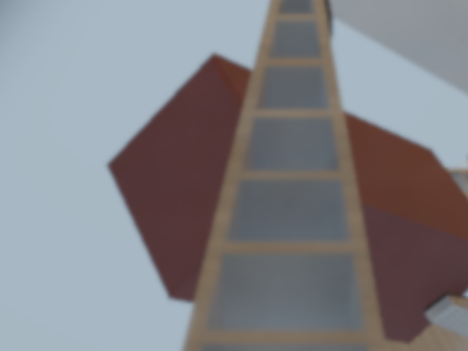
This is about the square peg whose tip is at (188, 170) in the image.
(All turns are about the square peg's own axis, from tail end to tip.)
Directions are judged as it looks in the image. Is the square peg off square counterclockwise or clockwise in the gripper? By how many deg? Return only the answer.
Counterclockwise, 5 degrees

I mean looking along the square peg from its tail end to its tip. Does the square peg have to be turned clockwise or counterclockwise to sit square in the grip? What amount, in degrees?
Counterclockwise, 5 degrees

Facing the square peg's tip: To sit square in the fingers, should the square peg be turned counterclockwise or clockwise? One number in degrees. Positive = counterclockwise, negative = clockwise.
-5
